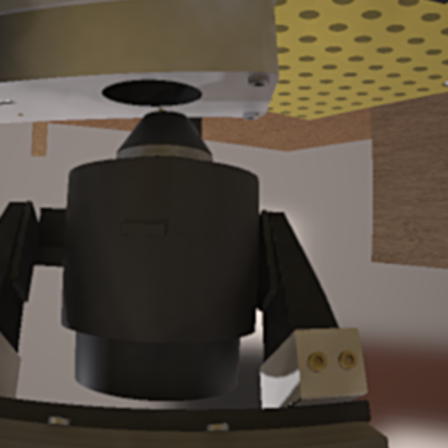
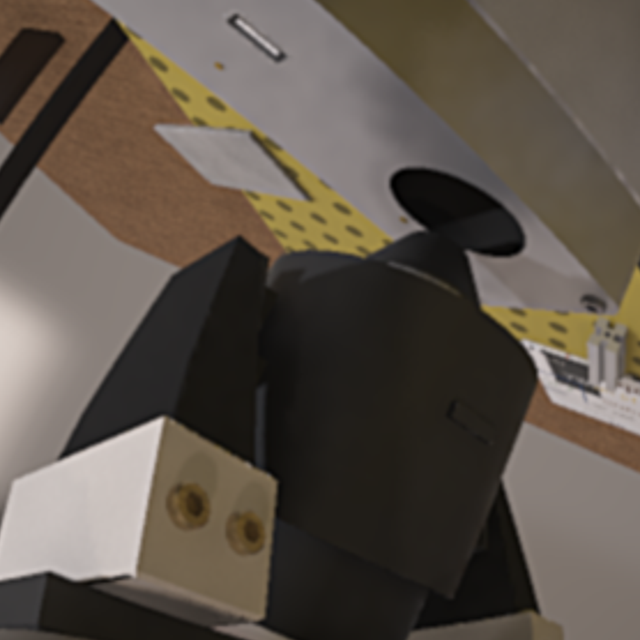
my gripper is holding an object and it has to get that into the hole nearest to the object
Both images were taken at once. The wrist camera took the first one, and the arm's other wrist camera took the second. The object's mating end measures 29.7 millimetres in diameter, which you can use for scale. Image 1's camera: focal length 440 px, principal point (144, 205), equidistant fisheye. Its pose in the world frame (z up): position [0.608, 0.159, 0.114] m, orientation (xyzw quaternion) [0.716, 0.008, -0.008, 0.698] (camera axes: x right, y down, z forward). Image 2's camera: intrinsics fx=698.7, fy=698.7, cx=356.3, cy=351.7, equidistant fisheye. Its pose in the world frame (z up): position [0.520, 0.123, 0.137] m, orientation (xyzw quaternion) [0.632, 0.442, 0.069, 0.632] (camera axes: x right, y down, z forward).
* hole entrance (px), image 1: (151, 94)
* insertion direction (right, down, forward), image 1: [0.02, -1.00, 0.02]
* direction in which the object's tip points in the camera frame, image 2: [0.41, -0.87, 0.28]
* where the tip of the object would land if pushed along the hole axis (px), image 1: (165, 98)
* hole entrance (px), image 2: (456, 214)

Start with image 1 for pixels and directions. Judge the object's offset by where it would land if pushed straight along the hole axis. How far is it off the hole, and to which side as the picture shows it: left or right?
4.4 mm to the right

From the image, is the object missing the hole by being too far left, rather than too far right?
No
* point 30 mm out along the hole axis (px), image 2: (389, 340)
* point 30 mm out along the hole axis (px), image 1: (149, 191)
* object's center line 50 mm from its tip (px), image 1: (160, 279)
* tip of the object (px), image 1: (165, 118)
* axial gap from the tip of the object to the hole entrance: 6.4 mm

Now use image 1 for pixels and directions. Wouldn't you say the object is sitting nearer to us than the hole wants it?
No

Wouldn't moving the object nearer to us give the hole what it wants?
Yes

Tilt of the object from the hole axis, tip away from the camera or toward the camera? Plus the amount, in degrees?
away, 6°
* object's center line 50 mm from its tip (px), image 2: (339, 469)
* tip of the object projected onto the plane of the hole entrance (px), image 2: (451, 226)

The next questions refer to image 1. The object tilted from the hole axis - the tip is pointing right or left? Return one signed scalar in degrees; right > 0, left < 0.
+1

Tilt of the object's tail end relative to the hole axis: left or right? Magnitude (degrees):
left, 1°
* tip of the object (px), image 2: (438, 250)
